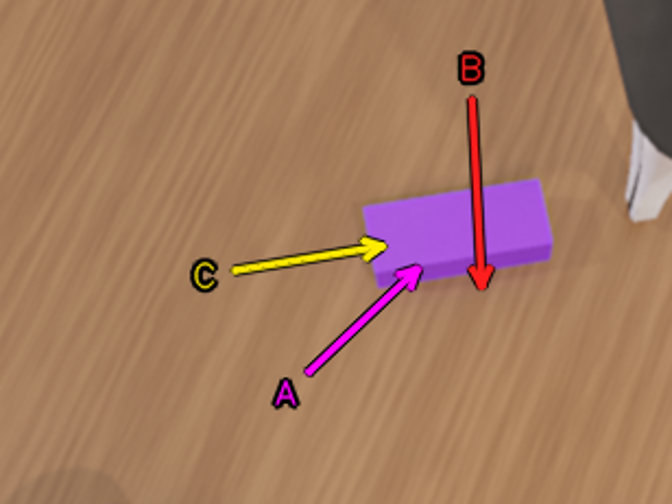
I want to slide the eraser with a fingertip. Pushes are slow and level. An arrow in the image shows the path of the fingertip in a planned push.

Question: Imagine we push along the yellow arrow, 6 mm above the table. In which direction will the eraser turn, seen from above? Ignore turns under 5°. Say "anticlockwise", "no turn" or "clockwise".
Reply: no turn
